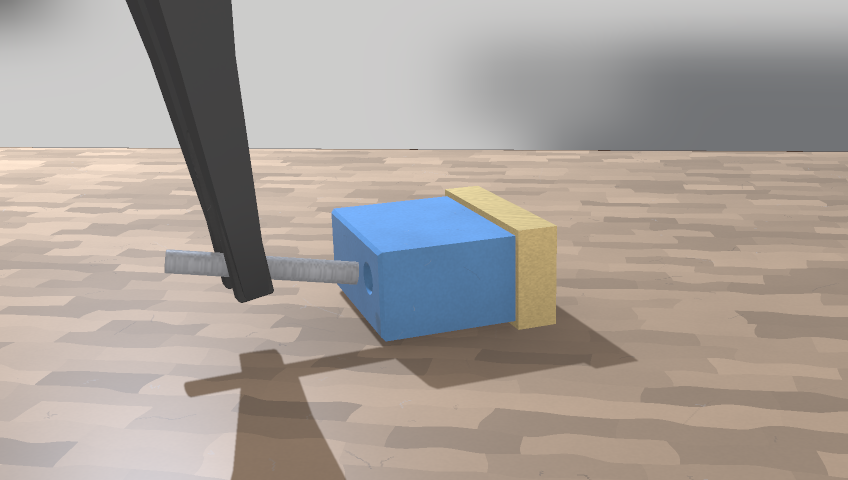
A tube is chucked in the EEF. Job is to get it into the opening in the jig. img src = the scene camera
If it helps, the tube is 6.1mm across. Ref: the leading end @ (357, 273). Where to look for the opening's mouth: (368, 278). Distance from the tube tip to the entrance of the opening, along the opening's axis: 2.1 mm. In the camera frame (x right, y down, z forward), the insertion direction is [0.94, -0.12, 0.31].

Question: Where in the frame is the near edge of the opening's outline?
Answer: (371, 277)
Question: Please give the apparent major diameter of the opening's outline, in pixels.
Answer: 28
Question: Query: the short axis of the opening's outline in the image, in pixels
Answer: 7
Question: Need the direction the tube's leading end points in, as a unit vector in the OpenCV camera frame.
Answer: [0.97, 0.07, 0.24]
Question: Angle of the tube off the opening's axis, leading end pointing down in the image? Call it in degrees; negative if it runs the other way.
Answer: 11
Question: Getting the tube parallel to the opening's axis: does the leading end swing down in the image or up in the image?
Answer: up
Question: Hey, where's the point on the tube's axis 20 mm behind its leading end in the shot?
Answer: (281, 268)
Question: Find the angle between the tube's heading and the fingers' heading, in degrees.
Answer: 72
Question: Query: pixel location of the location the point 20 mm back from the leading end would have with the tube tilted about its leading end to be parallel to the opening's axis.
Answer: (282, 283)
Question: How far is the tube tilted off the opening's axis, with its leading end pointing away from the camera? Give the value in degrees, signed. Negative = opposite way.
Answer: -4
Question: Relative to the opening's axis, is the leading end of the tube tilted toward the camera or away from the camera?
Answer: toward
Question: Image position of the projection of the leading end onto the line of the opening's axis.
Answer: (360, 279)
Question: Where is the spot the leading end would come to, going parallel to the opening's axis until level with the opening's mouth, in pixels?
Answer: (364, 272)
